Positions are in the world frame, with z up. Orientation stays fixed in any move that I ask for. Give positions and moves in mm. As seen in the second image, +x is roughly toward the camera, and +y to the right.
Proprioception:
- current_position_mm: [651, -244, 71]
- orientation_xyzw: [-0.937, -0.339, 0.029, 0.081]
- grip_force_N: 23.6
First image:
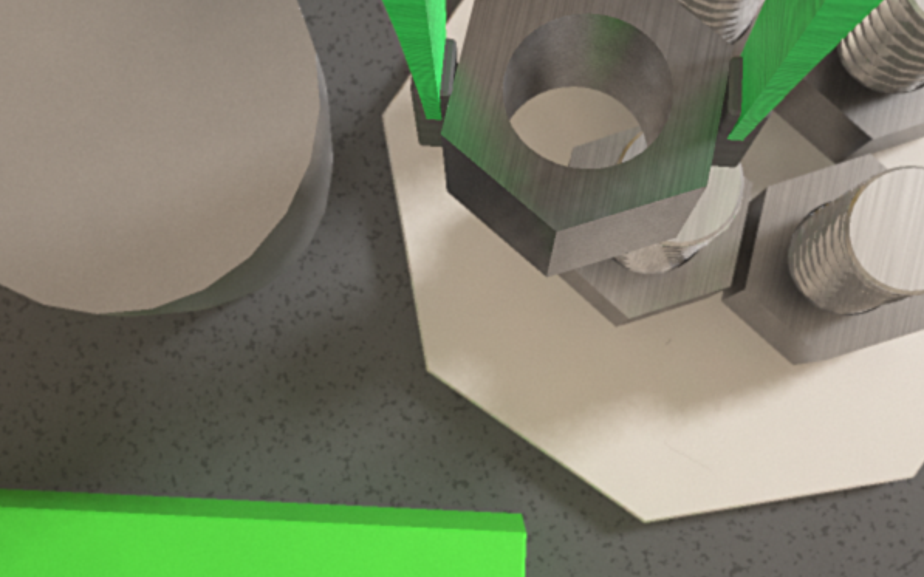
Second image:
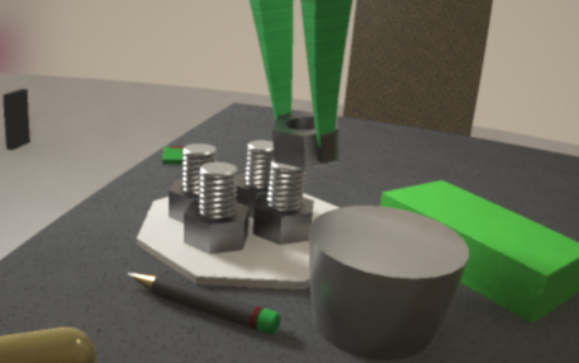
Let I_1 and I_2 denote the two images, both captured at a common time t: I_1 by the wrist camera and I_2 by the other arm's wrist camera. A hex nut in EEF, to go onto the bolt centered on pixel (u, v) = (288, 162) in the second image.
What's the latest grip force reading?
23.6 N
